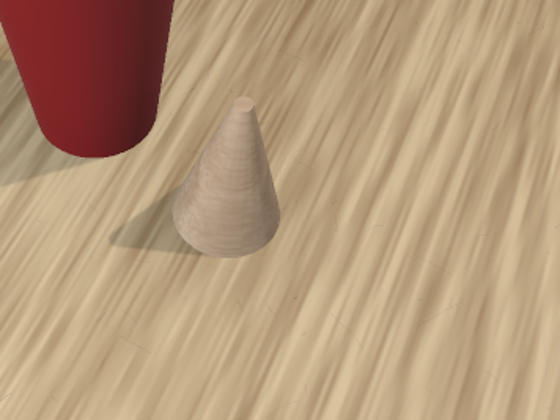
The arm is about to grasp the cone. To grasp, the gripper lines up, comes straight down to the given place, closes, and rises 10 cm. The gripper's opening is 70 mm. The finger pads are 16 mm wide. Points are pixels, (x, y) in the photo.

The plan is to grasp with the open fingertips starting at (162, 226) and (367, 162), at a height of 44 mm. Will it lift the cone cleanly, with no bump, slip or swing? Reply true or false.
false
